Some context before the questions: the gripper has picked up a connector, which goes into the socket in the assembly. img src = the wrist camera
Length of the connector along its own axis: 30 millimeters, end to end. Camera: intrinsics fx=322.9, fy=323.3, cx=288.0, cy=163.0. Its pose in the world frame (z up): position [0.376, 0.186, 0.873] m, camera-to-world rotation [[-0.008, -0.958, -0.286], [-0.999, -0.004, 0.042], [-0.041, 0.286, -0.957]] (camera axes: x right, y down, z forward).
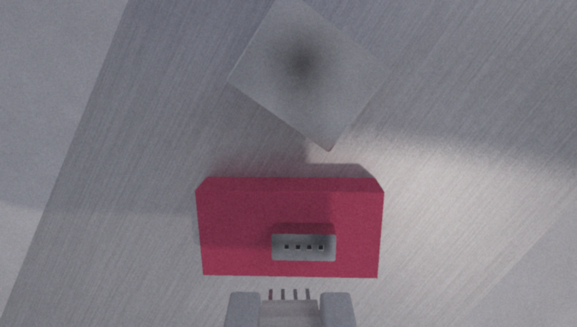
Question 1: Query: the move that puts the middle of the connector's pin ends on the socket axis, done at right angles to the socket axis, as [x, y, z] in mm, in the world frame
[12.7, -6.1, 0.0]
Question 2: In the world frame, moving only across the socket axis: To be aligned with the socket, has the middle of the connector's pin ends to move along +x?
Yes
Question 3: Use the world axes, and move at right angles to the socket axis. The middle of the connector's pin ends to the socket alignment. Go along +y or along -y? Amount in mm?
-y, 6.1 mm
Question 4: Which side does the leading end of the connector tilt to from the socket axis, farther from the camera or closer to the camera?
Farther
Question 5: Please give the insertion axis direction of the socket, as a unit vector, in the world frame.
[0.00, 0.00, -1.00]
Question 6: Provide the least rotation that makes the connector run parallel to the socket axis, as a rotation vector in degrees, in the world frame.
[-4, -3, 0]
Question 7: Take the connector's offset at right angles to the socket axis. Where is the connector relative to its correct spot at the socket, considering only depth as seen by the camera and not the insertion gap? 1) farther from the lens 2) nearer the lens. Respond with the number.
1
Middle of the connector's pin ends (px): [289, 290]
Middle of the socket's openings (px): [303, 247]
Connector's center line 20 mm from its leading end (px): [290, 324]
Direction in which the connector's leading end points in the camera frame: [-0.02, -0.23, 0.97]
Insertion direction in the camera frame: [0.04, -0.29, 0.96]
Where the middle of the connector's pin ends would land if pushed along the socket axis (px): [290, 272]
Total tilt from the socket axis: 5 degrees
